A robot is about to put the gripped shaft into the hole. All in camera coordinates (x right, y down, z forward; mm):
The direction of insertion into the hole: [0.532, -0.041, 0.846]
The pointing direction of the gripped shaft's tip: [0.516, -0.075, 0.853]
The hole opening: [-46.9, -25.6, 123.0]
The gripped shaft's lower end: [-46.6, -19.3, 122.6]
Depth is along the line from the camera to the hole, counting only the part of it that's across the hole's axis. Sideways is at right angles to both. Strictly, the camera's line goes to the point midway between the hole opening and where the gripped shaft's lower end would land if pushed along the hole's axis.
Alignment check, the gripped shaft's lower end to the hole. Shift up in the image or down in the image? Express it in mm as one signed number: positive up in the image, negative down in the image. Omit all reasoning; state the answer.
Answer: 6.0

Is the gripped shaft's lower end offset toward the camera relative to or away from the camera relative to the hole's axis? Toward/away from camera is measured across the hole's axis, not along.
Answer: Toward

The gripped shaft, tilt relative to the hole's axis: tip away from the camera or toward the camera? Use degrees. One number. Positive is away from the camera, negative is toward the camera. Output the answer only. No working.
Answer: 1

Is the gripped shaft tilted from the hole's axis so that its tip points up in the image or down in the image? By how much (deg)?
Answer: Up, 2°
